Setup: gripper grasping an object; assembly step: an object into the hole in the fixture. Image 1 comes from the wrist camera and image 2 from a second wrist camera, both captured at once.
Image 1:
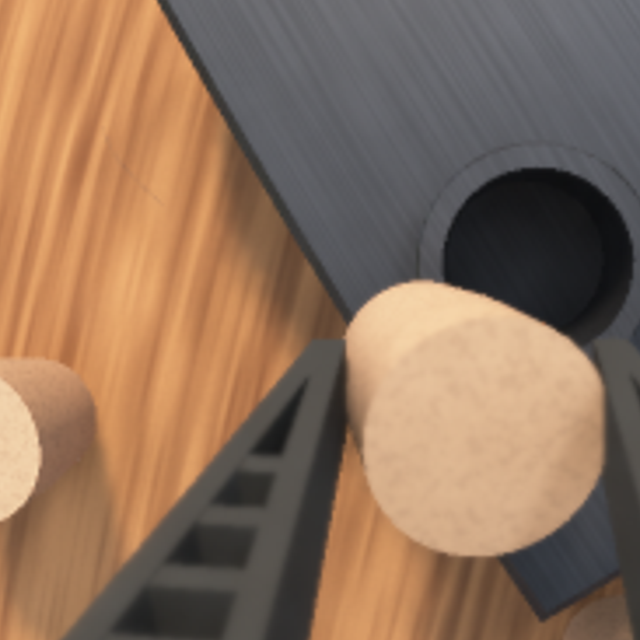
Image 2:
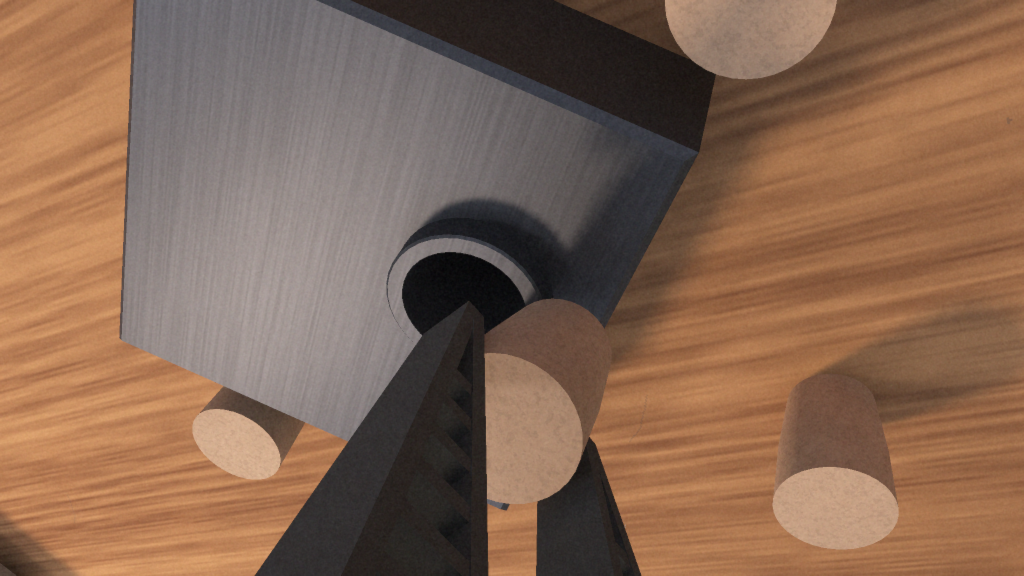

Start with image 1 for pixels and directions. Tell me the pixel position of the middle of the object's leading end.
(419, 359)
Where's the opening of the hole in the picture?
(538, 262)
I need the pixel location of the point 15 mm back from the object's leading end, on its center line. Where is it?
(453, 399)
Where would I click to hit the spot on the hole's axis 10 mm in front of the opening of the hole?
(545, 265)
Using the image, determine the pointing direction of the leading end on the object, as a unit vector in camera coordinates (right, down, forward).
[-0.26, -0.03, 0.96]
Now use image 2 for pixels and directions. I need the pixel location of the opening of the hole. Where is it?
(463, 307)
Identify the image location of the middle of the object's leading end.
(557, 350)
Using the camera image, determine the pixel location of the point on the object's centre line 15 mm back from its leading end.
(529, 390)
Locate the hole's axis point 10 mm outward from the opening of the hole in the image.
(443, 346)
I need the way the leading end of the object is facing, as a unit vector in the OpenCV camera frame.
[0.30, -0.30, 0.90]
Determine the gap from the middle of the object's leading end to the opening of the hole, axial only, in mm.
2.6
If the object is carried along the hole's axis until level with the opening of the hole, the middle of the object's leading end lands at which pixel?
(561, 340)
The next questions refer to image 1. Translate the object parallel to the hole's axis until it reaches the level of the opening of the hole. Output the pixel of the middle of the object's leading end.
(420, 357)
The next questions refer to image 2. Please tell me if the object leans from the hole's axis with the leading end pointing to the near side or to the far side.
far side
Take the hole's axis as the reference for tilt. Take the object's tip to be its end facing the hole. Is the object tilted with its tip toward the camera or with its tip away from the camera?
It's tilted 15° with its tip away from the camera.
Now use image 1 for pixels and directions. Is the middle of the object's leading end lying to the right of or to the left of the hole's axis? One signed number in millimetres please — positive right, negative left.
-12.7
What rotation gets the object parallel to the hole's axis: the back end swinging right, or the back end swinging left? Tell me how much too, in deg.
15° left
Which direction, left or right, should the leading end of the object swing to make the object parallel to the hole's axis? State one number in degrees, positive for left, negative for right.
-15
